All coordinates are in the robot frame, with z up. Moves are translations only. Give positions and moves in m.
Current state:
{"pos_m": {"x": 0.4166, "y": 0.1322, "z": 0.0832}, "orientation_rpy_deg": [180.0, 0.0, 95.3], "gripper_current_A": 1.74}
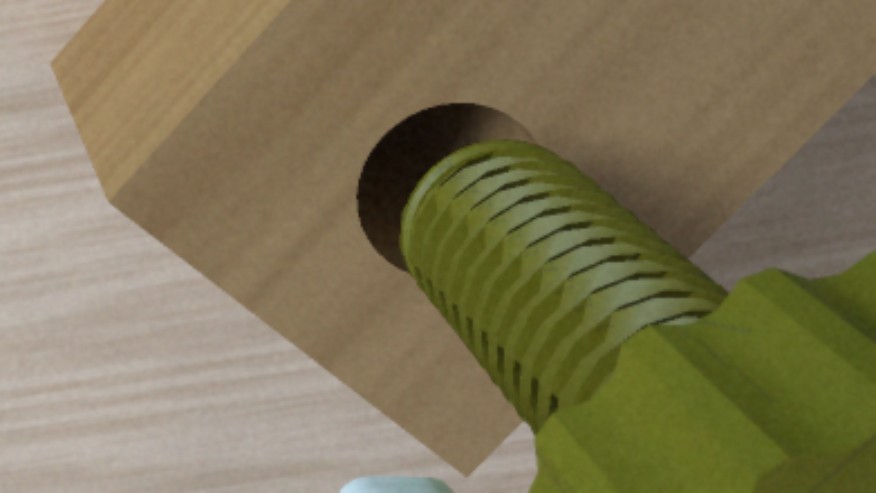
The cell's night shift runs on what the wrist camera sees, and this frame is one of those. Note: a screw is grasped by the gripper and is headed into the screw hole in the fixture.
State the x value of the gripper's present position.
0.4166 m
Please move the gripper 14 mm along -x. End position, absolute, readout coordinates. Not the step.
{"x": 0.4026, "y": 0.1322, "z": 0.0832}
